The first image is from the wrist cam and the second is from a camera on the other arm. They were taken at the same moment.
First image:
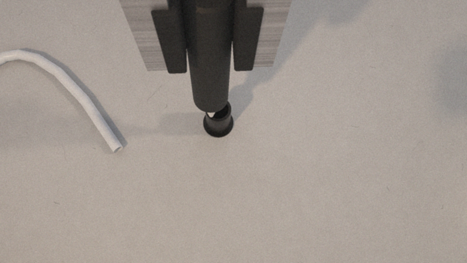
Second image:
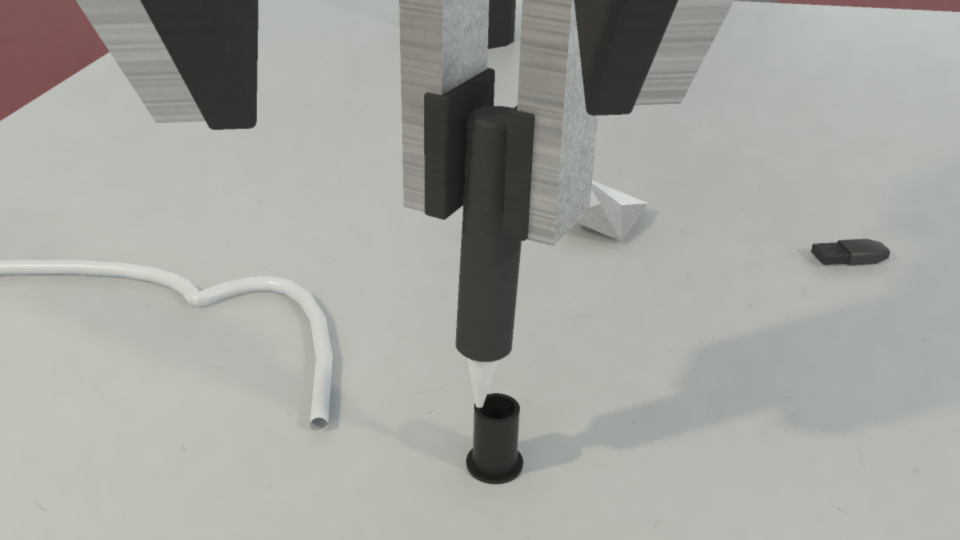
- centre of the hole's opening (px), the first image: [218, 109]
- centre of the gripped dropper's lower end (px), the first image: [211, 115]
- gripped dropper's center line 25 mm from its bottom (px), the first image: [210, 93]
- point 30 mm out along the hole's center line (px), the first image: [218, 84]
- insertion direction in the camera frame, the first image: [-0.04, 0.31, 0.95]
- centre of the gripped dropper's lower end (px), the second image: [479, 405]
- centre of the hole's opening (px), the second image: [496, 407]
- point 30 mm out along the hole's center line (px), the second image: [500, 324]
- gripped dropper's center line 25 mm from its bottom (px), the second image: [484, 334]
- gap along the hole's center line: 2.2 mm
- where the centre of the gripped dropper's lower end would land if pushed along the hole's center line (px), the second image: [479, 411]
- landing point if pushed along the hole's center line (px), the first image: [211, 116]

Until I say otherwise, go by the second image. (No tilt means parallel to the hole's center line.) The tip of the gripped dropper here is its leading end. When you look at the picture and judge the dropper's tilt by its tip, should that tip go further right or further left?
The tip should go further right.

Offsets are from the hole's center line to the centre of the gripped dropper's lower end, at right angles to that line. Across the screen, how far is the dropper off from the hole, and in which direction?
5.3 mm to the left

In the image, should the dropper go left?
No

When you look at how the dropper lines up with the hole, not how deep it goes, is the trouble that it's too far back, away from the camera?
No

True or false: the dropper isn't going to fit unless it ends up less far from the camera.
False

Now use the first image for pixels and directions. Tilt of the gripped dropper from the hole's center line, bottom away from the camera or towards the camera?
towards

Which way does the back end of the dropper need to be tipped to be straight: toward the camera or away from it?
The back end needs to be tipped toward the camera.
